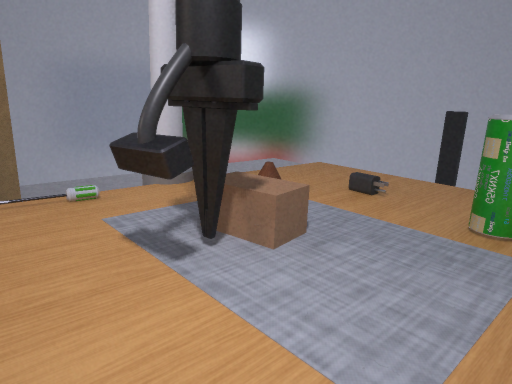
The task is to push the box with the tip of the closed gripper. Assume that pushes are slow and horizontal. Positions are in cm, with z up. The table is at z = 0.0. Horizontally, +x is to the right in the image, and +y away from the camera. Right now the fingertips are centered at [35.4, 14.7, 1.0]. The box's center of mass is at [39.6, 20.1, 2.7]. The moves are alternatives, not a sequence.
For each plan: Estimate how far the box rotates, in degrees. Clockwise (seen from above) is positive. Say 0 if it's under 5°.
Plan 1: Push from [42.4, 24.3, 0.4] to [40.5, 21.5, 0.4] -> 0
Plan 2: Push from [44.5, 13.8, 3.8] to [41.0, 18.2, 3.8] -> 0
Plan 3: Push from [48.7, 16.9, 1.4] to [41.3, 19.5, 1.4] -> 0
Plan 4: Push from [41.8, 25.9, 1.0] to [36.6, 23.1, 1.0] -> -27
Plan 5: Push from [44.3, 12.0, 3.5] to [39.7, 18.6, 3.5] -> 7
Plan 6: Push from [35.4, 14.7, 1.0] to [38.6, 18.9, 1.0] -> 0
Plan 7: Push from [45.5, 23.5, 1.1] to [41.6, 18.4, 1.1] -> 23
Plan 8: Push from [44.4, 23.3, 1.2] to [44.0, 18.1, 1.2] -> 22
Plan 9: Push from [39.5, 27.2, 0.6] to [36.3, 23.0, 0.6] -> -24
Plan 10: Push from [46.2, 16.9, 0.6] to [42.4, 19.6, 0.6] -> -7
